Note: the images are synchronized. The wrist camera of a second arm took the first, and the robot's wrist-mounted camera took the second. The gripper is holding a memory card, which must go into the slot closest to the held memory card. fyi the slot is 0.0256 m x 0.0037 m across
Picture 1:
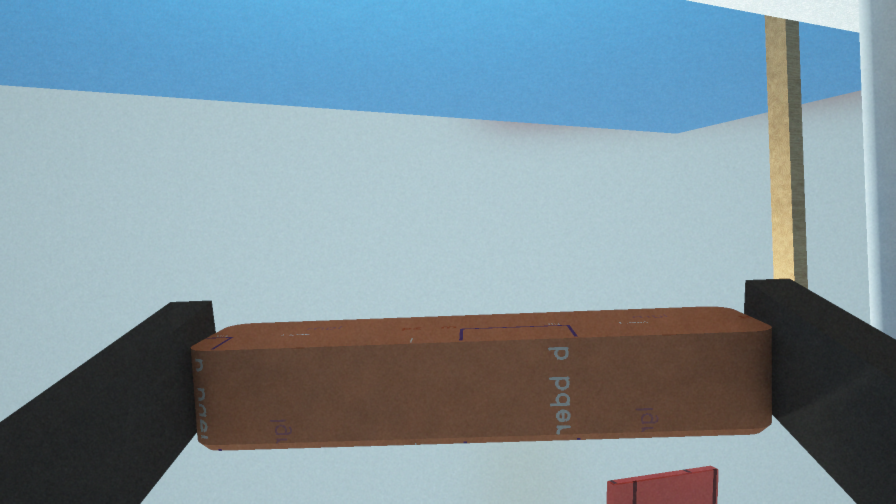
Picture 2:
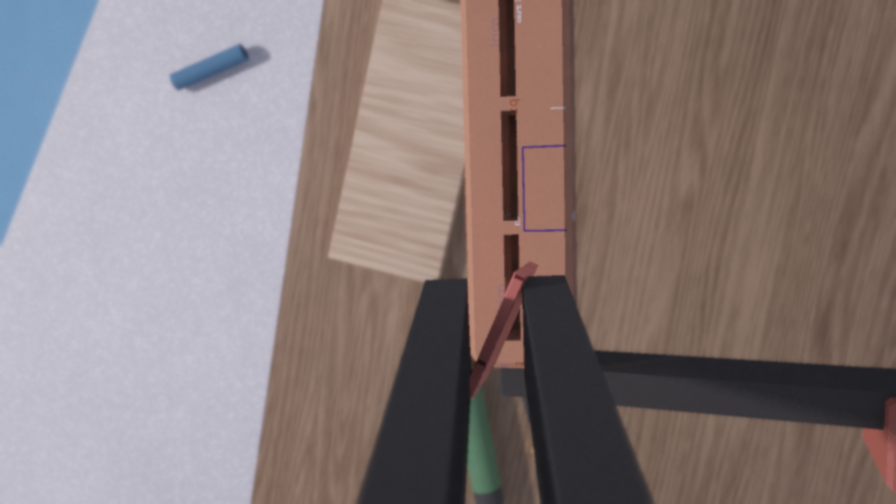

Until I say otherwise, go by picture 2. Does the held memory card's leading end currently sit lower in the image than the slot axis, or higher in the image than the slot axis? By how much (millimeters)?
lower, 3.6 mm
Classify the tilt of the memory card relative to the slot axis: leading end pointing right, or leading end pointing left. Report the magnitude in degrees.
left, 2°
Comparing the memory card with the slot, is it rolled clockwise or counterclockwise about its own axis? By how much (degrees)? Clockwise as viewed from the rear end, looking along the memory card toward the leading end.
clockwise, 24°
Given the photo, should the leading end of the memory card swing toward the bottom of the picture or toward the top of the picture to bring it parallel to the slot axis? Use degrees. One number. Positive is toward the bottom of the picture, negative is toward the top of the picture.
-3
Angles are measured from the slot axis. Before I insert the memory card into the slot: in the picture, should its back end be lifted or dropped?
Dropped
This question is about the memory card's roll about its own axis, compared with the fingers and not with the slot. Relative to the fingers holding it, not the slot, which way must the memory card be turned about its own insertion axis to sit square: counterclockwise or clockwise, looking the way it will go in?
Counterclockwise
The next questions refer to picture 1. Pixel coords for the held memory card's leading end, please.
(664, 474)
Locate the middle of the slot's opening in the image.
(641, 414)
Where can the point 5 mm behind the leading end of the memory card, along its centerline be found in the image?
(663, 500)
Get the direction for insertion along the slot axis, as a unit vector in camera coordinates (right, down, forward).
[-0.04, -1.00, -0.09]
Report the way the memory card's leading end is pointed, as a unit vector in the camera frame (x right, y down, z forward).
[0.02, -1.00, -0.04]
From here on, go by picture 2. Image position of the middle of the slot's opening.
(512, 288)
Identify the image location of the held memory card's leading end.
(512, 312)
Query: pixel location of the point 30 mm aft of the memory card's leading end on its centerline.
(494, 334)
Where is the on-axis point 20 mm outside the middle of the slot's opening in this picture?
(497, 303)
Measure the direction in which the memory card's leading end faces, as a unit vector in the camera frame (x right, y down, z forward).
[0.20, -0.05, 0.98]
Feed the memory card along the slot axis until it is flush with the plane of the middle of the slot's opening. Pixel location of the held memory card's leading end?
(519, 303)
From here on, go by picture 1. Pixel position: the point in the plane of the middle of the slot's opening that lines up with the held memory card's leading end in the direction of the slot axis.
(663, 416)
